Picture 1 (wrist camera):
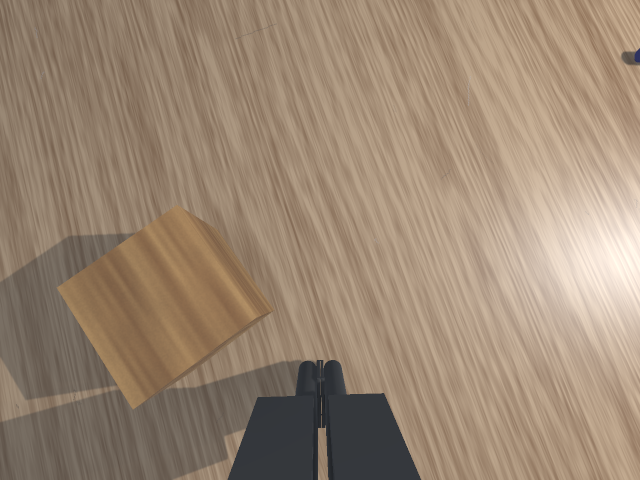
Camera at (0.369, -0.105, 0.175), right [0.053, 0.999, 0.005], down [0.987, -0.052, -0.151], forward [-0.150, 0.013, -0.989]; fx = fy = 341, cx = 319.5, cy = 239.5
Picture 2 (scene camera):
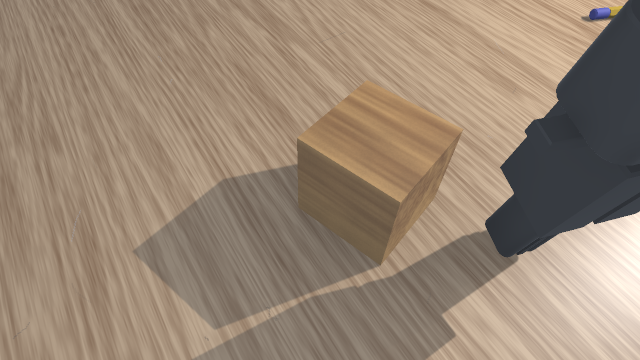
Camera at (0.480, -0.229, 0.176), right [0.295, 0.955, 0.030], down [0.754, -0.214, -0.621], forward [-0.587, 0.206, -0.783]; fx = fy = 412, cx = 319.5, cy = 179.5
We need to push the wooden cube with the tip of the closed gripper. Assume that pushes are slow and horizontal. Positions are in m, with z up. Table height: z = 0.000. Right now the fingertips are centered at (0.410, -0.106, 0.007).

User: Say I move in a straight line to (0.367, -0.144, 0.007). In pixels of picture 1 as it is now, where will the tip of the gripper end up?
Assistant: (238, 292)

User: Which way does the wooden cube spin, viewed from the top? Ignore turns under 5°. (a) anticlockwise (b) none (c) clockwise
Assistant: a

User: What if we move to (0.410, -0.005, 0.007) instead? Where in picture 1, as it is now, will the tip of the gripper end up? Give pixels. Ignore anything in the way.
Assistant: (533, 369)
